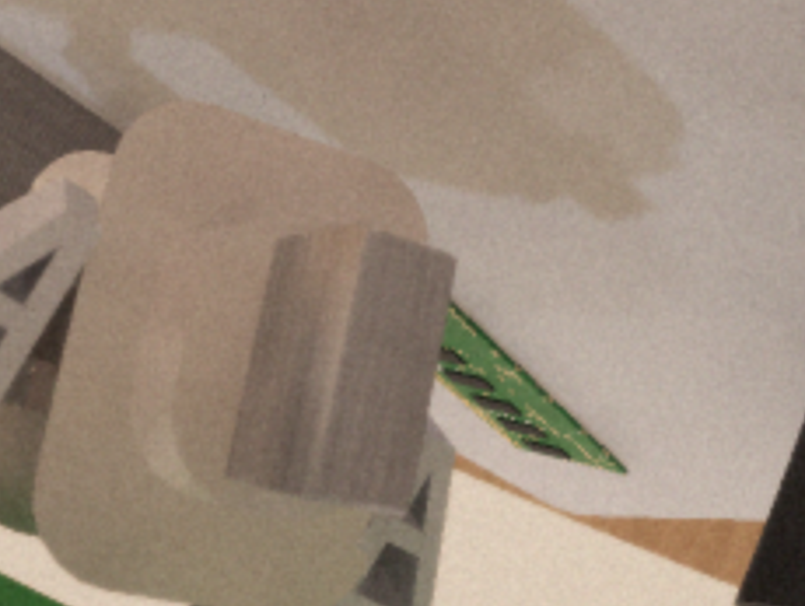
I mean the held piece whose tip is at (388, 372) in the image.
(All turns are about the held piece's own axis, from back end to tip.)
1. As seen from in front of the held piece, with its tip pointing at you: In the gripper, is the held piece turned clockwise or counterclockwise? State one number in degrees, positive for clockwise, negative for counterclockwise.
-15

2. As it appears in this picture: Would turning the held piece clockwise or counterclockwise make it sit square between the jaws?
Clockwise

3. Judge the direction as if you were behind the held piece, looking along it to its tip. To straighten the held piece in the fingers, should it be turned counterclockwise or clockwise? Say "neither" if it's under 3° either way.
Counterclockwise
